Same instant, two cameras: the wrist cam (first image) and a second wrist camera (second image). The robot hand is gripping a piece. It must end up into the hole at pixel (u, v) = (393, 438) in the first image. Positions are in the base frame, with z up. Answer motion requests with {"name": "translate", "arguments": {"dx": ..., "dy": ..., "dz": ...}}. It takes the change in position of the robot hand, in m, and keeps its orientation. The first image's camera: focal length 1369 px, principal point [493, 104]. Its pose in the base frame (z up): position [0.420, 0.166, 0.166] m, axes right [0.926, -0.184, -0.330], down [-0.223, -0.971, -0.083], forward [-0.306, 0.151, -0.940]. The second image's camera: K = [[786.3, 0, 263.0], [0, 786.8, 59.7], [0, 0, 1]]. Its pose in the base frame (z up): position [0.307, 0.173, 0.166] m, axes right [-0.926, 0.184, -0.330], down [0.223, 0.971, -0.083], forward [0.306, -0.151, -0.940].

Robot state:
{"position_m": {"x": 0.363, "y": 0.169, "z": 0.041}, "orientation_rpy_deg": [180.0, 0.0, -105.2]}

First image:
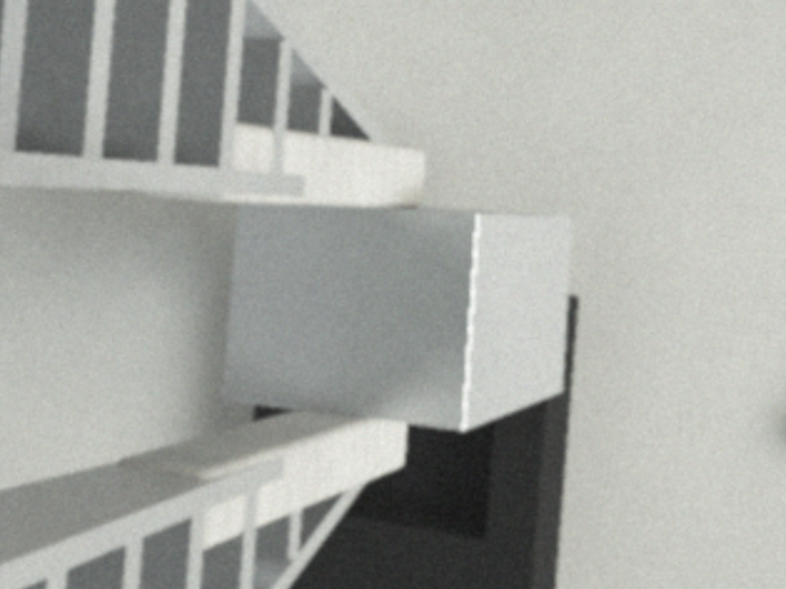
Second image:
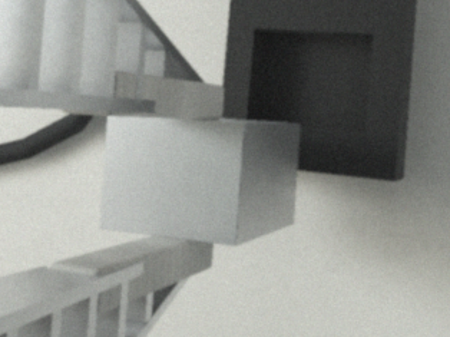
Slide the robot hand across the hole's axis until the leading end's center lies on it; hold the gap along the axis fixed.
{"name": "translate", "arguments": {"dx": -0.015, "dy": -0.015, "dz": 0.000}}
